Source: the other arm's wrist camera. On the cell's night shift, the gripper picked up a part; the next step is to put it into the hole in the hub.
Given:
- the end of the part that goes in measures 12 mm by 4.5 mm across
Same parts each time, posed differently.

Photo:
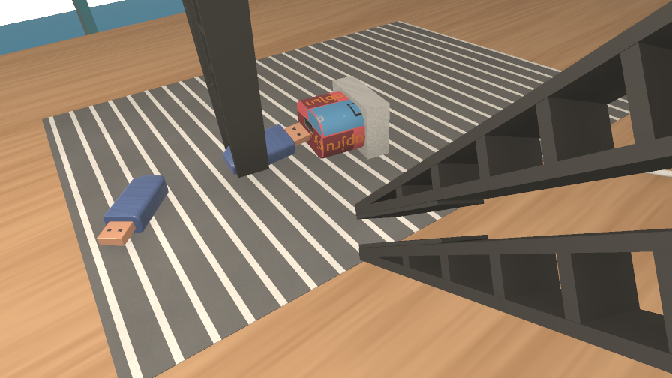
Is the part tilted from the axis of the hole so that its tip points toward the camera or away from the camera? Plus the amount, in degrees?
away, 7 deg

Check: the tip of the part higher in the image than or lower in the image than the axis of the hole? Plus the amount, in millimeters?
lower, 2.7 mm
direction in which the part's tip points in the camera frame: [0.82, -0.42, 0.39]
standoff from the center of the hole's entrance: 2.3 mm

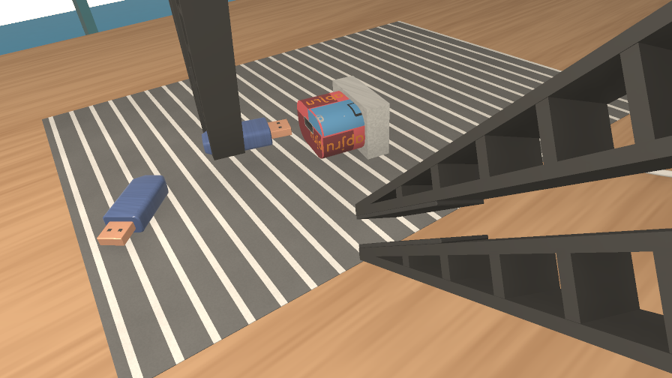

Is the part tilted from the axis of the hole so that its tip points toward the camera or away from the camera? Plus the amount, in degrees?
toward, 6 deg

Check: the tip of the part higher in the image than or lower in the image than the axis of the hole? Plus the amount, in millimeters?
higher, 1.9 mm
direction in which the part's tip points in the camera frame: [0.95, -0.22, 0.21]
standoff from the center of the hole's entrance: 10.4 mm

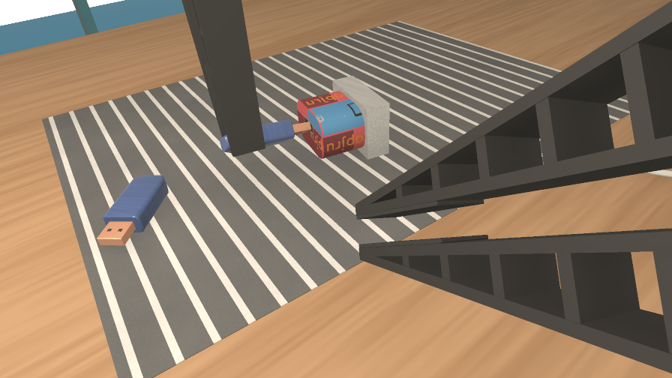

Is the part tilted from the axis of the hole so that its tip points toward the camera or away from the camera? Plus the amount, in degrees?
away, 9 deg

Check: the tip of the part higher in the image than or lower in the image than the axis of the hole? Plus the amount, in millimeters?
lower, 1.0 mm
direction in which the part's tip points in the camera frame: [0.86, -0.24, 0.45]
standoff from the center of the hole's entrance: 2.2 mm

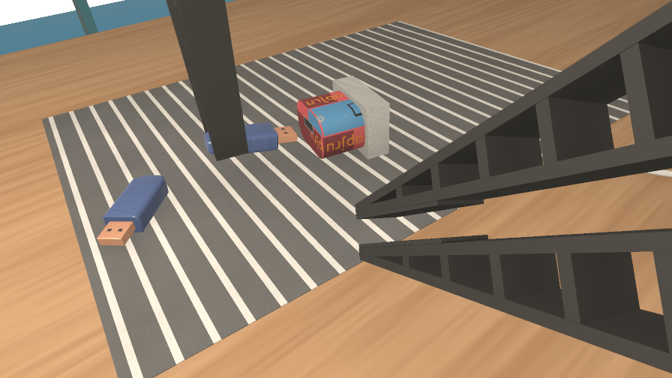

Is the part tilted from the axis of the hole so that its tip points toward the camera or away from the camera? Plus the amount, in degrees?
away, 4 deg

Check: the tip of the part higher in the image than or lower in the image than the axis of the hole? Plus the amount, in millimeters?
lower, 2.5 mm
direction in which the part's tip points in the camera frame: [0.91, -0.16, 0.38]
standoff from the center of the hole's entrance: 9.7 mm

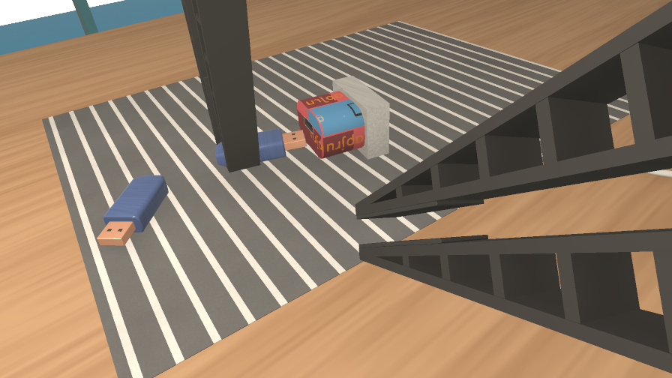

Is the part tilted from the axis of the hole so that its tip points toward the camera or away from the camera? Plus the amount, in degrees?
toward, 13 deg

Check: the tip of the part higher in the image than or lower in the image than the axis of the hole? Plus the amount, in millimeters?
lower, 6.4 mm
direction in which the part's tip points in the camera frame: [0.98, -0.20, 0.09]
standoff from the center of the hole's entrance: 6.5 mm

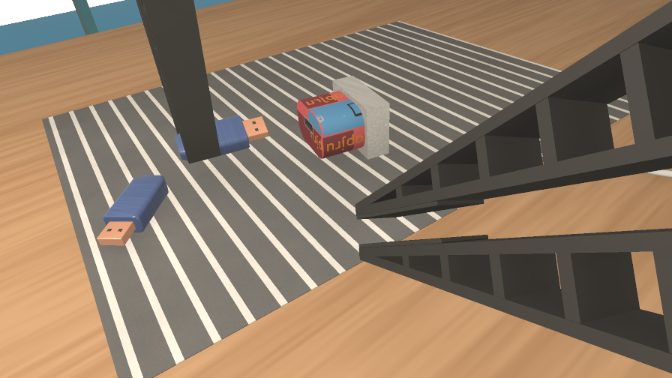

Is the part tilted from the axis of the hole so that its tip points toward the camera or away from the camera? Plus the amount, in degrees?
toward, 2 deg

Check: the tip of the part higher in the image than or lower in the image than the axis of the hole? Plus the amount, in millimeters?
higher, 5.5 mm
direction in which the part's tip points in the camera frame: [0.92, -0.28, 0.26]
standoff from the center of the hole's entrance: 23.5 mm

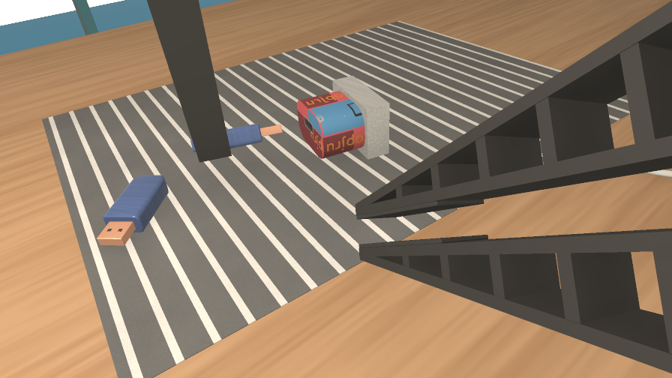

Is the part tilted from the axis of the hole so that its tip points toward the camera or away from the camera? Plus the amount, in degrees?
toward, 6 deg

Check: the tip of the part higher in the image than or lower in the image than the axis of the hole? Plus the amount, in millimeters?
higher, 2.1 mm
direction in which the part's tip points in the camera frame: [0.95, -0.22, 0.21]
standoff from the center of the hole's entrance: 16.4 mm

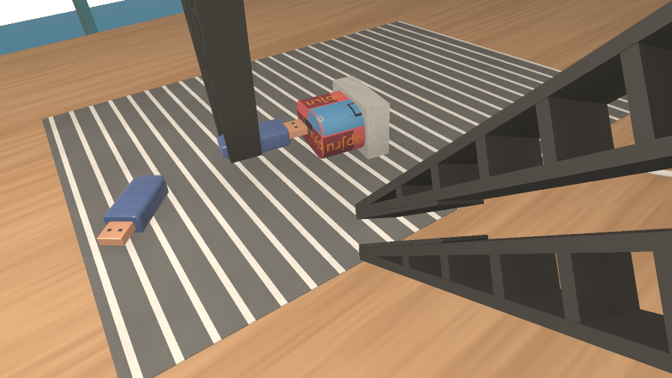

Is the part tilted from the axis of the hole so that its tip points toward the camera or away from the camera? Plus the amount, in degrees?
0 deg

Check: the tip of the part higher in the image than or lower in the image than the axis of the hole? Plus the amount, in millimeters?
0.0 mm
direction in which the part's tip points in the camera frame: [0.91, -0.29, 0.30]
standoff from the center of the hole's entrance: 2.8 mm
